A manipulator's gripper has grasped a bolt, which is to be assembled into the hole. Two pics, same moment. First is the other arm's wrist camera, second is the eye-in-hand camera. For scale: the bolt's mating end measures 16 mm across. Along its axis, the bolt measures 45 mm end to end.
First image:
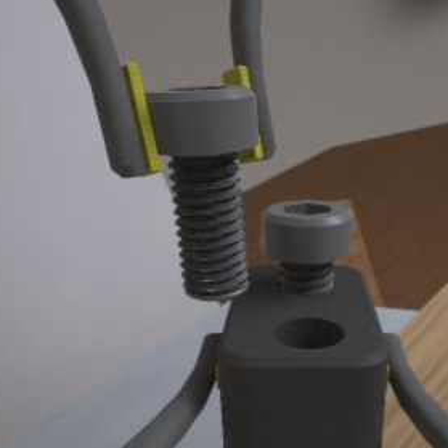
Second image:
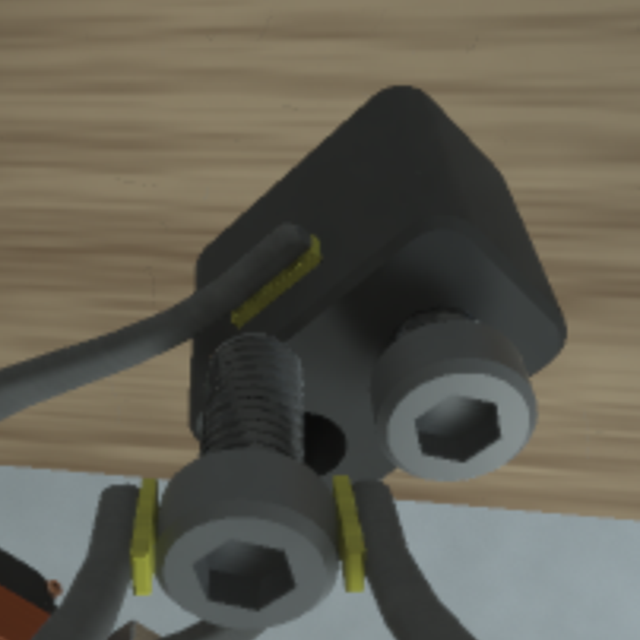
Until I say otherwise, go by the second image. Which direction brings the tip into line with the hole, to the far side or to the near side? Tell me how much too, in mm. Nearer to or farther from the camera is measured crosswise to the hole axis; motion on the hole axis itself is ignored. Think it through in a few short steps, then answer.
The second image: tip at [254, 370], hole at [301, 447]
The first image: tip at [216, 289], hole at [309, 332]
Let g be the gap along the axis, d the offset away from the second image's camera, and s the offset to the right in the second image
s ≈ -7.3 mm
In the second image it looks -13.1 mm out along the axis: 0.66 g + 0.76 d + 0.02 s = -13.1
In the first image it looks 10.3 mm out along the axis: 0.9 g - 0.28 d + 0.34 s = 10.3
Solving: g = 7.0 mm, d = -23.1 mm
=> 23.1 mm to the far side

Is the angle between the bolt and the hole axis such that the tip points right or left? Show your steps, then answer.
Tip at [254, 370]
30 mm back along its center line: [248, 496]
If it were straight, that would be at [258, 496]
The difference has a component of 9.8 px left
At about 7.0 px/mm, that's 9.8 / 7.0 = 1.4 mm
Its rear end leans asin(1.4 / 30) = 3° that way, so its tip points right
=> Right

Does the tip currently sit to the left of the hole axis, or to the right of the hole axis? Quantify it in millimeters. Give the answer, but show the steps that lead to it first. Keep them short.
Tip at [254, 370], hole at [301, 447]
Gap along the axis ≈ 7.0 mm
Pushed straight in, it lands at [254, 346]
Its miss has a component of 41.5 px left
Scale that way ≈ 5.69 px/mm
Offset = 41.5 / 5.69 = 7.3 mm
=> 7.3 mm left

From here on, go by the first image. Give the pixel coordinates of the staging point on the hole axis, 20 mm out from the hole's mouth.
[309, 249]

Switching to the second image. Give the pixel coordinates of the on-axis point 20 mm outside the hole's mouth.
[307, 524]

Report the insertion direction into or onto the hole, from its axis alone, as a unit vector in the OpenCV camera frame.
[0.01, -0.63, 0.77]

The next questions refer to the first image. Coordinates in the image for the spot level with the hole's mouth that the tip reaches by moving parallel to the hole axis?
[218, 315]

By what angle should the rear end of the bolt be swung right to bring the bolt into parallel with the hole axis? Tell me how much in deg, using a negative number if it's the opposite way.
2

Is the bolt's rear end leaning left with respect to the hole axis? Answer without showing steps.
Yes
